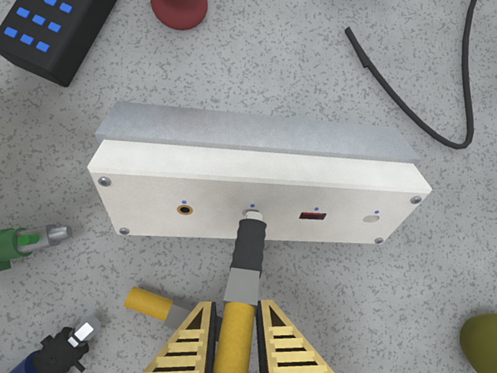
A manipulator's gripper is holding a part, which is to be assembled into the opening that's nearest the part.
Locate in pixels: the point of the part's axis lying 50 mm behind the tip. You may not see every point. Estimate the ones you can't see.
(235, 337)

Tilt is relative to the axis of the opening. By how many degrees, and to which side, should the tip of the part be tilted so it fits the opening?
9° to the left

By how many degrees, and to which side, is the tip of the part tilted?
9° to the right

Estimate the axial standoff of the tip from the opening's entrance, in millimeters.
3.7 mm

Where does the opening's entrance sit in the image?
(250, 213)

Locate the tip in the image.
(254, 214)

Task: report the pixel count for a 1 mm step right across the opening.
2.1

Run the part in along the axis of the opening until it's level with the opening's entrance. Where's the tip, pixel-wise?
(253, 208)

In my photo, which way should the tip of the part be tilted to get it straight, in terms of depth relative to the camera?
Toward the camera

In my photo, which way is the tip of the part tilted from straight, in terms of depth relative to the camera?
Away from the camera

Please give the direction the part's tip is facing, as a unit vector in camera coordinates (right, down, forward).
[0.13, -0.68, 0.72]

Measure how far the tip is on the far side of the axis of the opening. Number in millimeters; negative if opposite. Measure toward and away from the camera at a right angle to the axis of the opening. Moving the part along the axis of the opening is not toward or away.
-3.2

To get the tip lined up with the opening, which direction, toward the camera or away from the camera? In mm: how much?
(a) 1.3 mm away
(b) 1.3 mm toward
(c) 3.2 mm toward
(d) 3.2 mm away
d

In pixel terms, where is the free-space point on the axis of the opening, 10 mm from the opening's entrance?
(251, 231)

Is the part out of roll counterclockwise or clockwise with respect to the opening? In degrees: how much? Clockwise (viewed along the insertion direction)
Counterclockwise, 5 degrees

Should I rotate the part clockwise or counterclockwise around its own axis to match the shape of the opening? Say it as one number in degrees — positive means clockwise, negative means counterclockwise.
5

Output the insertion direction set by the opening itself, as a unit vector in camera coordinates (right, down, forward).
[-0.04, -0.73, 0.69]

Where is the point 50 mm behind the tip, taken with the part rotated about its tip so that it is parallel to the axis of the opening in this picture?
(262, 341)
